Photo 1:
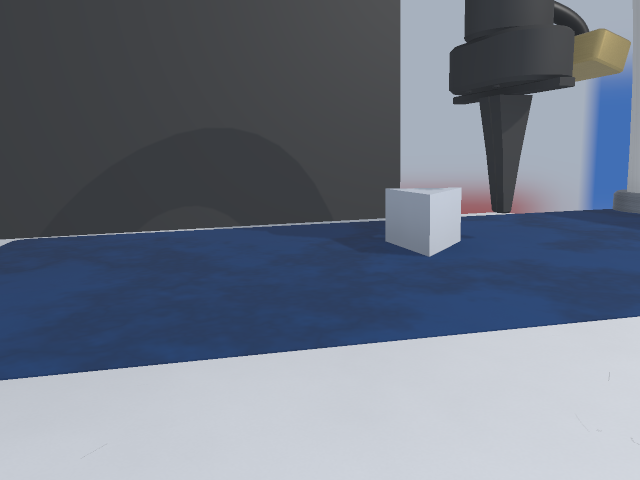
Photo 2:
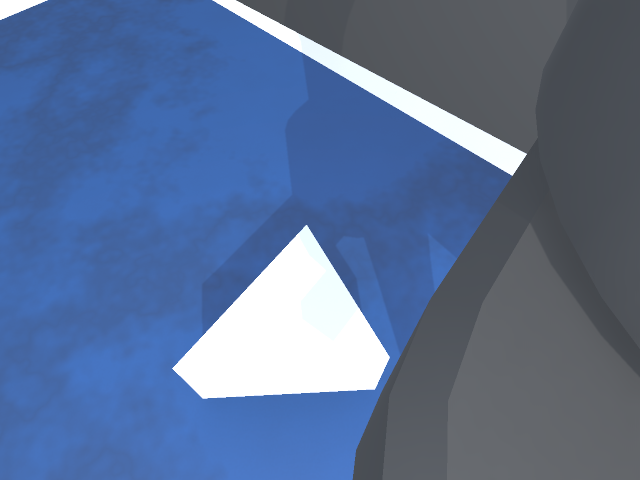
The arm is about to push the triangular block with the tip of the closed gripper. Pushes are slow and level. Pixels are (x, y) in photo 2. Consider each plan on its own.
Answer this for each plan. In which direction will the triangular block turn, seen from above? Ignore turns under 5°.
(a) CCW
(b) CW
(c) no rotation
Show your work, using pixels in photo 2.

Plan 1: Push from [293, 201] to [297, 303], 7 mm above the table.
Center of mass: [294, 332]
Looking along the push, its line passes 1 mm left of the center of mass.
The fingertip meets that side 50° from head-on, so it slides along it, and the force ends up left of the center of mass.
That turns it clockwise.
Answer: b

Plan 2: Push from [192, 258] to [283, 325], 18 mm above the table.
Center of mass: [294, 332]
The line of the push goes through the center of mass.
That leaves almost no lever to turn it.
Answer: c
